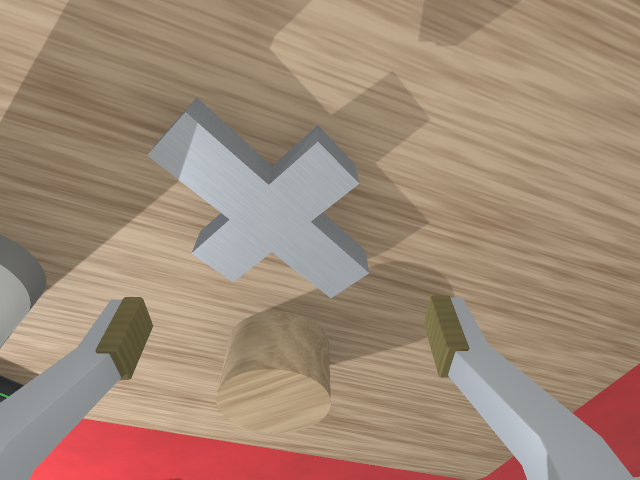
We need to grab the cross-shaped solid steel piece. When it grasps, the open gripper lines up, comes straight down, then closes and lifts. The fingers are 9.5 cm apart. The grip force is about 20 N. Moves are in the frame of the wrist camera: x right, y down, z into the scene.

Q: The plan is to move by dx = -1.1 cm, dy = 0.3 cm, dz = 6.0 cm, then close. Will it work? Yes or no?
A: No
